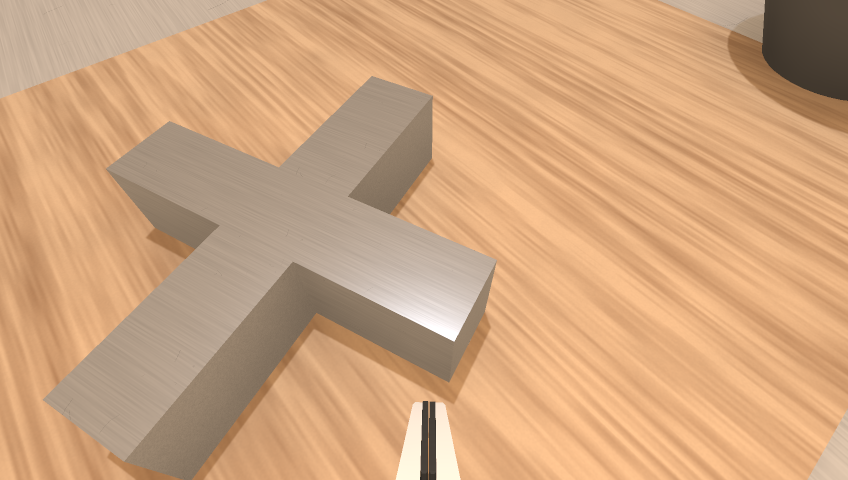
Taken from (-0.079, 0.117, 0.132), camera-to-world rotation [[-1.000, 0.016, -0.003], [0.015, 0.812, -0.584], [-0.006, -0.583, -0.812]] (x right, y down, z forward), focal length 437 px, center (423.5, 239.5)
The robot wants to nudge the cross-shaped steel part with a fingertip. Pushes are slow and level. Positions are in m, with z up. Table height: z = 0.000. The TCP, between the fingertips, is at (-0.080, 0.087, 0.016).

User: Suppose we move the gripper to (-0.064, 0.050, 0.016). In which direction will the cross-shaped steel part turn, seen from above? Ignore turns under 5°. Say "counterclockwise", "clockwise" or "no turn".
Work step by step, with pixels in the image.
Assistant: The push goes from (428, 410) to (371, 286).
In the image, it goes mostly up.
The center of mass is at (297, 241).
The push's line passes right of the center of mass.
Pushing up, right of the center of mass, turns it counterclockwise.
Answer: counterclockwise
